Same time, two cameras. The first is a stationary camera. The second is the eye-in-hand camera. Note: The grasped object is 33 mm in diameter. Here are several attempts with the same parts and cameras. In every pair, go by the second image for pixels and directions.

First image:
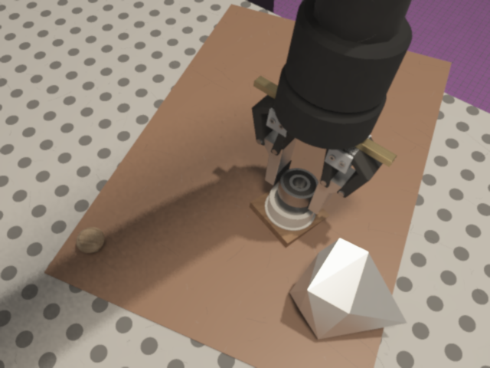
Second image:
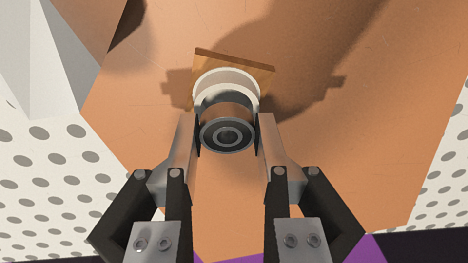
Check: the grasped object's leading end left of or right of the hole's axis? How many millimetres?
0.0 mm
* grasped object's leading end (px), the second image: (227, 122)
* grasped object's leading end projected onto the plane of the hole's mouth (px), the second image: (226, 113)

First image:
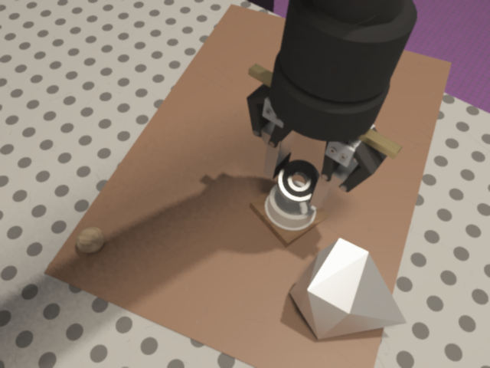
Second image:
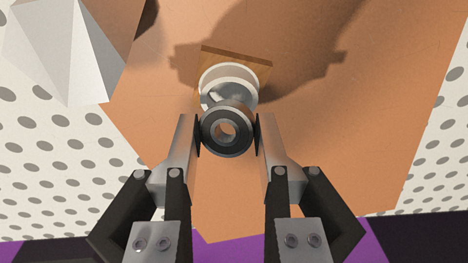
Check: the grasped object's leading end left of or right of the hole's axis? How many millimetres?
0.0 mm
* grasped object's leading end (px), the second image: (229, 125)
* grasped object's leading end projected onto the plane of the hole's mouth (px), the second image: (229, 96)

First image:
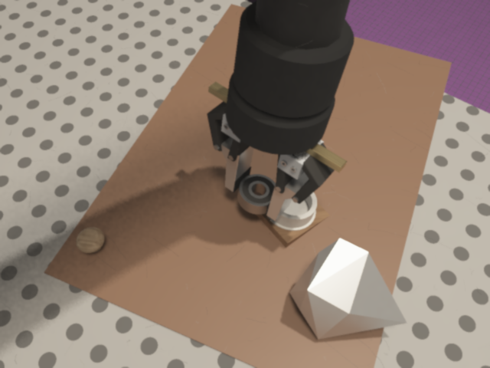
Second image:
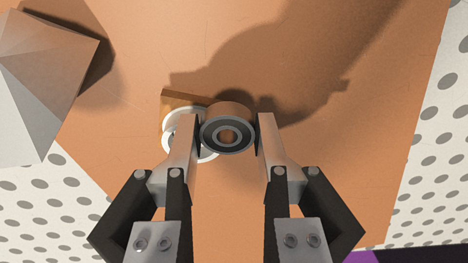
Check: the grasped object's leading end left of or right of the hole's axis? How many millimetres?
right, 21.5 mm
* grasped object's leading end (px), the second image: (227, 122)
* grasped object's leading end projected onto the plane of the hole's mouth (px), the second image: (227, 121)

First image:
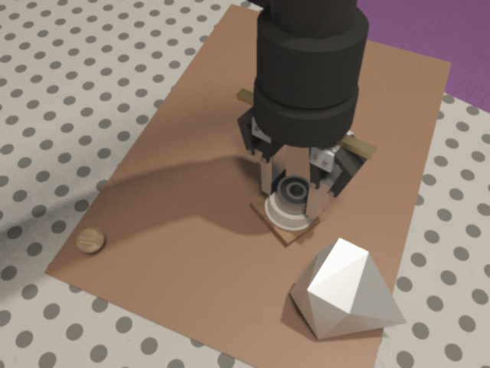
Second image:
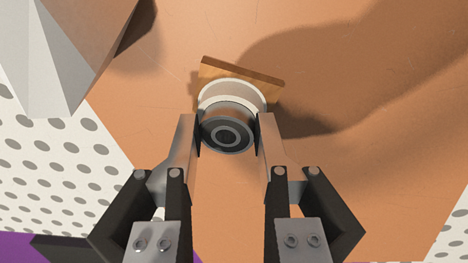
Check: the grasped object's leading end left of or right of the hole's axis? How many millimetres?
0.0 mm
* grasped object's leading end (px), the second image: (229, 122)
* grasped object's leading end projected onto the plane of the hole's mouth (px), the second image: (229, 121)
